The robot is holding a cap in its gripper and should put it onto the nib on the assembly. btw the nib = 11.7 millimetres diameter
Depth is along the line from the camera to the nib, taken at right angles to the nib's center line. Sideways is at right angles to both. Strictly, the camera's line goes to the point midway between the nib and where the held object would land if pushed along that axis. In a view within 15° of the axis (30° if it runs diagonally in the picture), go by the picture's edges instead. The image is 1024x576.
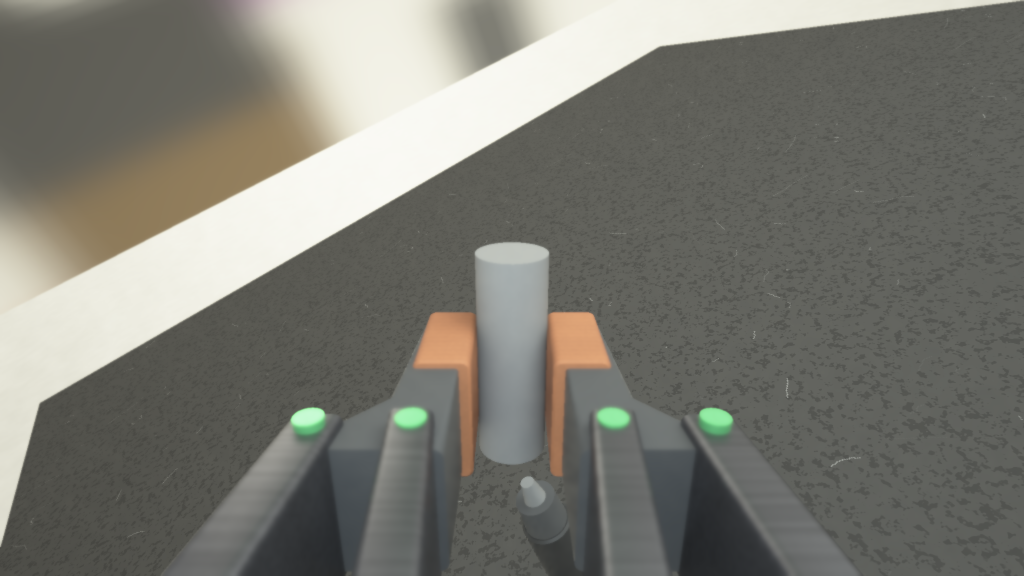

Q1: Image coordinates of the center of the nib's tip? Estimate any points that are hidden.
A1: (527, 482)
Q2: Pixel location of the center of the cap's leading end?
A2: (512, 444)
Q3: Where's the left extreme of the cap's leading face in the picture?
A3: (480, 450)
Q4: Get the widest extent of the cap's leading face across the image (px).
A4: 65
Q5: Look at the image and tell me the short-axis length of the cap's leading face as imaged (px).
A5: 40
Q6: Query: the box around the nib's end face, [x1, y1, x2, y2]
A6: [520, 476, 533, 488]
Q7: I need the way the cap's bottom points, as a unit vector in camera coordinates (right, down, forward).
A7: [0.00, 0.94, 0.35]
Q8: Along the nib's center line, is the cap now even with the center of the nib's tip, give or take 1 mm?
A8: no
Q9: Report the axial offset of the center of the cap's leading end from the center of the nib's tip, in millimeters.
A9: 15.2
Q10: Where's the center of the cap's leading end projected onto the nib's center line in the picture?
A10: (506, 442)
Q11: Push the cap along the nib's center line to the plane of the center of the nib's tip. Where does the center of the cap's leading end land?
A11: (532, 484)
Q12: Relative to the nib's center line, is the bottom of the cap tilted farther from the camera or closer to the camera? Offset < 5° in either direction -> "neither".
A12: neither
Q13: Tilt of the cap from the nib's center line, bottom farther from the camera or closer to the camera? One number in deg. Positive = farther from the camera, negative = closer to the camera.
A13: -4
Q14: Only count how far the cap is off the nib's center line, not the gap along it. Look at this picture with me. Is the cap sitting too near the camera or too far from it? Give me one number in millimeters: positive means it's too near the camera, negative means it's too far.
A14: +1.6 mm
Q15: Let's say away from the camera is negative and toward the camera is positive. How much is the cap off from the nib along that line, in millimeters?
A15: +1.6 mm
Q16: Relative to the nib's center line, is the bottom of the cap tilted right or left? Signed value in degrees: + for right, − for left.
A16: -22
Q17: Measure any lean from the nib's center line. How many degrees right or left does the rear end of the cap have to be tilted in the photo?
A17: 22° left.
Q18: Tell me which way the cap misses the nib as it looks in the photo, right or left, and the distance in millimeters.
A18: Right, 0.9 millimeters
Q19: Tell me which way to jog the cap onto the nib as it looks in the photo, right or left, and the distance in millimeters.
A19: Left, 0.9 millimeters
